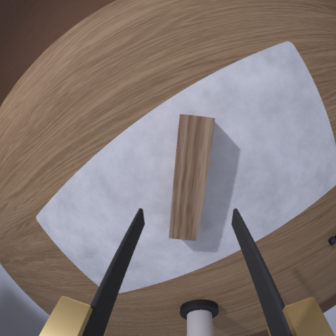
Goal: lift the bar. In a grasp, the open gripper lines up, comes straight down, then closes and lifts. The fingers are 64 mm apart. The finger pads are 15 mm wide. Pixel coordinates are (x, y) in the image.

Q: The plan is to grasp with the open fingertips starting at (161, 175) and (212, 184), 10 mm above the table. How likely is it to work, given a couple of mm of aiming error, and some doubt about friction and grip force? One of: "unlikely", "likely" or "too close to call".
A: likely
